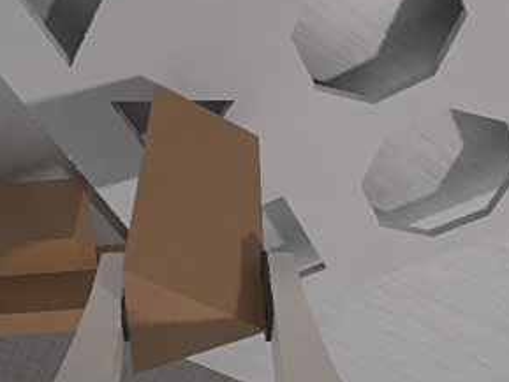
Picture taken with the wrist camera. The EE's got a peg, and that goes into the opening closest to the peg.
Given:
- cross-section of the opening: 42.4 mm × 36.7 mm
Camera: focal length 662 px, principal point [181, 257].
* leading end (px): [191, 135]
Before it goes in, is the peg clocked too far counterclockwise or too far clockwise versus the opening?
clockwise
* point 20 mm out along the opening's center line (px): [171, 164]
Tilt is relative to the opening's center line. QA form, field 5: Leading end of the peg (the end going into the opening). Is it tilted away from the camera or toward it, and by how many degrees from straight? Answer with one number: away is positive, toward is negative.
-2°
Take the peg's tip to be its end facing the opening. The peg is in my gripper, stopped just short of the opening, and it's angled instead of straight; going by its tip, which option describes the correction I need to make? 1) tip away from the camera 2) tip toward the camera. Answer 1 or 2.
1
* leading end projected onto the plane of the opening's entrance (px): [191, 123]
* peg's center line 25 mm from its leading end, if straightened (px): [191, 178]
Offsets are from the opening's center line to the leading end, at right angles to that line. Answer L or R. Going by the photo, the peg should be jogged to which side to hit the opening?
L
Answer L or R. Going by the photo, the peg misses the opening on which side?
R
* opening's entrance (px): [172, 132]
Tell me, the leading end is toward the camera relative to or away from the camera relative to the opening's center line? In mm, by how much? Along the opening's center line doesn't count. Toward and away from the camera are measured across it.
3.7 mm toward
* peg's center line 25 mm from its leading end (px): [187, 179]
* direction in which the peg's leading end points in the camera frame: [0.06, -0.69, 0.73]
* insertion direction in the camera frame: [0.02, -0.67, 0.74]
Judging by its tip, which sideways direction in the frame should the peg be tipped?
Left
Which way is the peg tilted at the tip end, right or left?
Right
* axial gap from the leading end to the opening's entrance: 7.5 mm
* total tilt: 3°
